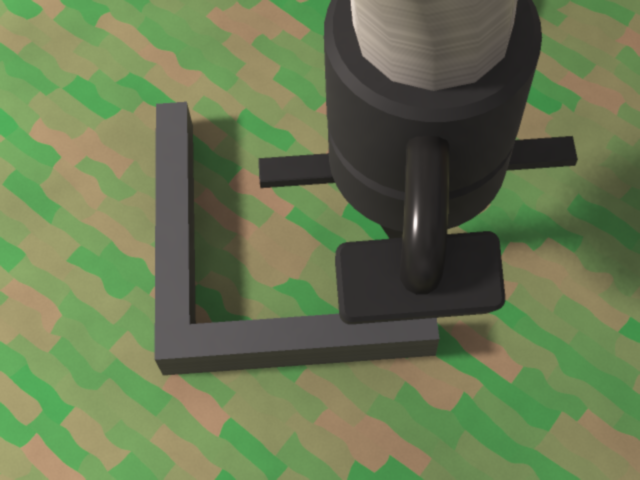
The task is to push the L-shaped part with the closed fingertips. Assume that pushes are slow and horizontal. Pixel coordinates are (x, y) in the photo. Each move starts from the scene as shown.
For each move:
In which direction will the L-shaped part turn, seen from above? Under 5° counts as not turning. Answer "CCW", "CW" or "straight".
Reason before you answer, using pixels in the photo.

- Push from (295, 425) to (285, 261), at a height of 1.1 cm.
Center of mass: (236, 279)
Looking along the push, its line passes 2.3 cm right of the center of mass.
Pushing on the right turns it counterclockwise.
Answer: CCW

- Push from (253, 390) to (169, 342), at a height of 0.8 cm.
Center of mass: (236, 279)
Looking along the push, its line passes 4.0 cm left of the center of mass.
Pushing on the left turns it clockwise.
Answer: CW

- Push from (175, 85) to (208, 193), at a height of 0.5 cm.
Center of mass: (236, 279)
The line of the push goes through the center of mass.
That leaves almost no lever to turn it.
Answer: straight

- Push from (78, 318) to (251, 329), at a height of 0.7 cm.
Center of mass: (236, 279)
Looking along the push, its line passes 2.2 cm right of the center of mass.
Pushing on the right turns it counterclockwise.
Answer: CCW

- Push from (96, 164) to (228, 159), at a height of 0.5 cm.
Center of mass: (236, 279)
Looking along the push, its line passes 6.7 cm left of the center of mass.
Pushing on the left turns it clockwise.
Answer: CW
